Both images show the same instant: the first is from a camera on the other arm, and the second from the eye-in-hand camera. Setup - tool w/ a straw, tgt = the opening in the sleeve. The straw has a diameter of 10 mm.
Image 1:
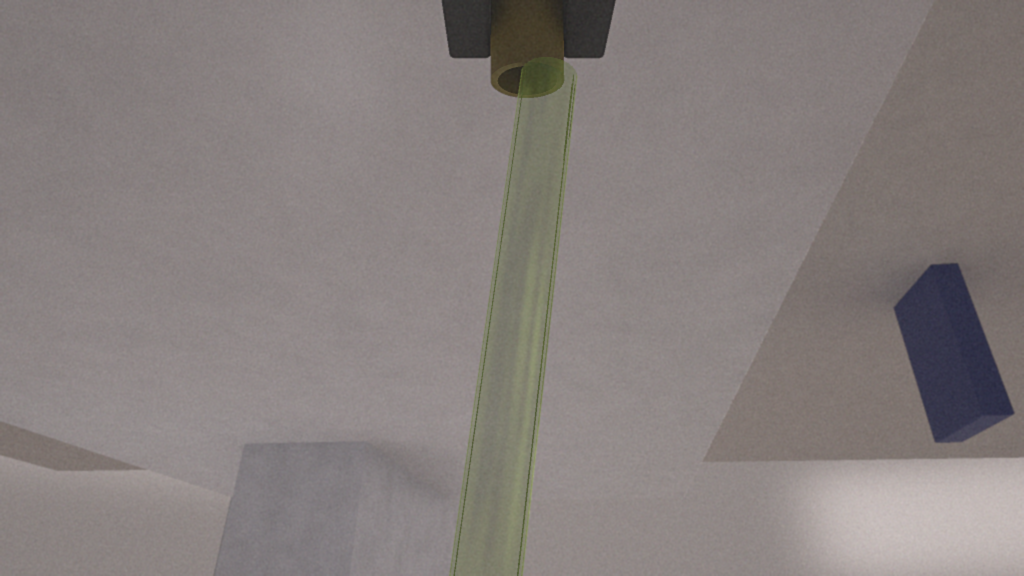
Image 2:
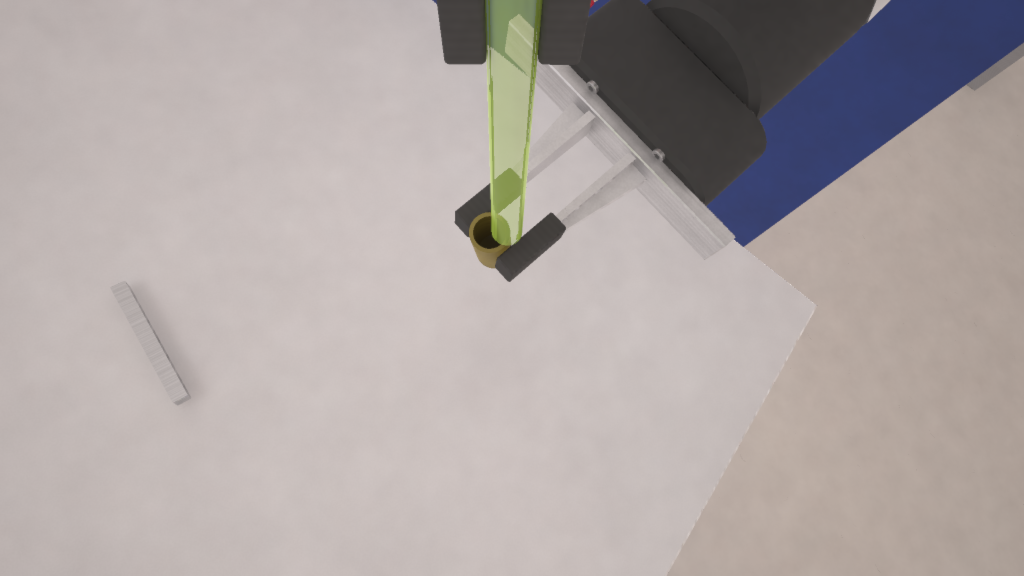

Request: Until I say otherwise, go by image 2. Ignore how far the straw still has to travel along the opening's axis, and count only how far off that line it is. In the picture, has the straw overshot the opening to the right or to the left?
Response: It has overshot to the right.

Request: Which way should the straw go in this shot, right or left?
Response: It should go left.

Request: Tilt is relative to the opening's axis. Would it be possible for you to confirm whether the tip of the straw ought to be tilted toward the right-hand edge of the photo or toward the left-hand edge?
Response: It ought to be tilted toward the right-hand edge.

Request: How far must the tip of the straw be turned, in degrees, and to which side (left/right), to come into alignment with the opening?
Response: 2 degrees, right

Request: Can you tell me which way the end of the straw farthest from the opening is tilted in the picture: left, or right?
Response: Right

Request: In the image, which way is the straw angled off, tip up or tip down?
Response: Tip down

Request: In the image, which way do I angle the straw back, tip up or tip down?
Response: Tip up
